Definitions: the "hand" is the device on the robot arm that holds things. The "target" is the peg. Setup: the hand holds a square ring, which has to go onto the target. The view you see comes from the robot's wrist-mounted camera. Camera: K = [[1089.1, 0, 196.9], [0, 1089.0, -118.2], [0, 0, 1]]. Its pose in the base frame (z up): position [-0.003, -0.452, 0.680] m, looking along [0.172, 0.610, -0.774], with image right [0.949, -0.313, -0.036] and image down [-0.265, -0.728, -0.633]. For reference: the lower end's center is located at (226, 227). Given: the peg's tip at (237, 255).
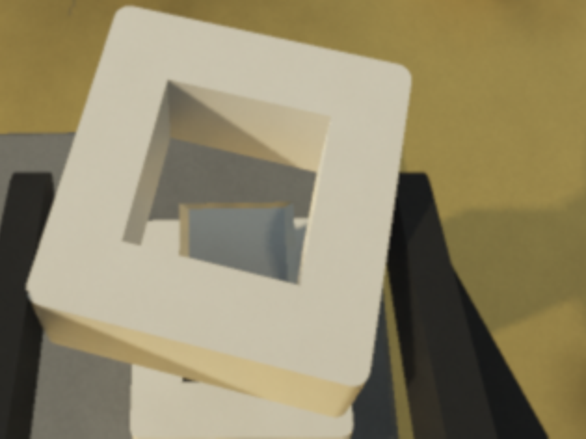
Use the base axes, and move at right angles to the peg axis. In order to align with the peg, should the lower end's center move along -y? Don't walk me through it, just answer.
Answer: No
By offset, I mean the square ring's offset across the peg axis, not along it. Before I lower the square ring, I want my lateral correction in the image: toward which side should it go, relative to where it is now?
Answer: The right.
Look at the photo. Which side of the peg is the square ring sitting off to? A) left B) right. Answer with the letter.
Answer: A
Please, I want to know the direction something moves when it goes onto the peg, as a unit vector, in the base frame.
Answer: [0.00, 0.00, -1.00]
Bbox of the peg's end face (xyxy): [188, 207, 289, 305]
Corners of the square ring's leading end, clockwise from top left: (126, 66), (391, 126), (347, 421), (41, 340)
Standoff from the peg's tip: 25.9 mm
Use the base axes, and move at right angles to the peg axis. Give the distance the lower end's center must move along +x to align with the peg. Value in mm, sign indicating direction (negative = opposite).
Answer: 3.1
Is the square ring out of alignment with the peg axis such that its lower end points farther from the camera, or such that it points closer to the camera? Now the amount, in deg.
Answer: 4° farther
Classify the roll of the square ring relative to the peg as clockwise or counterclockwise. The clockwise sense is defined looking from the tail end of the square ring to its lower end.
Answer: Clockwise
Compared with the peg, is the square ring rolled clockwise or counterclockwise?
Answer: Clockwise
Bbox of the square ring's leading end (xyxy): [41, 66, 391, 421]
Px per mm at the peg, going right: 7.7
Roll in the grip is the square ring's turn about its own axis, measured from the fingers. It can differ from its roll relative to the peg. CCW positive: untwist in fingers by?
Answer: +14°
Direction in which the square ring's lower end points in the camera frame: [0.00, 0.58, 0.81]
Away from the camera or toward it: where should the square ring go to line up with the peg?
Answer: Away from it
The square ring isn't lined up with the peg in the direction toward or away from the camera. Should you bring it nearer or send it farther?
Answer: Farther
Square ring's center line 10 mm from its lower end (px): (228, 195)
